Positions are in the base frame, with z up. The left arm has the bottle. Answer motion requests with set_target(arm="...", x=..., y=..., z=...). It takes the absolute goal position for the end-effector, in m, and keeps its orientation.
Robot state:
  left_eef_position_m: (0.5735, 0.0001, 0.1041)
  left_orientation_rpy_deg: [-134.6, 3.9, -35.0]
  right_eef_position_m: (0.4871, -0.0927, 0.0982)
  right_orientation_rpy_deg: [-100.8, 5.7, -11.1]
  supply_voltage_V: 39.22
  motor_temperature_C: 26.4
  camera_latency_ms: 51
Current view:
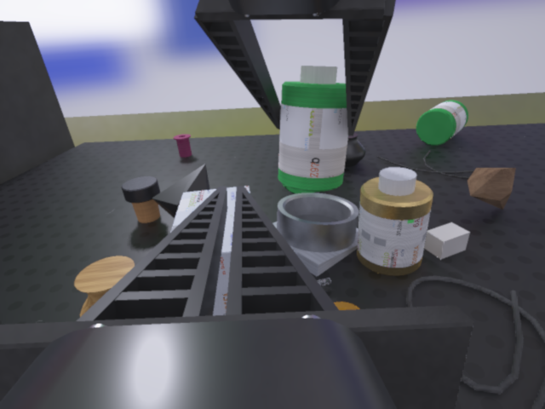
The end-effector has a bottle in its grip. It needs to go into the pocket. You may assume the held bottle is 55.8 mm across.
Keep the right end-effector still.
set_target(arm="right", x=0.4871, y=-0.0927, z=0.0982)
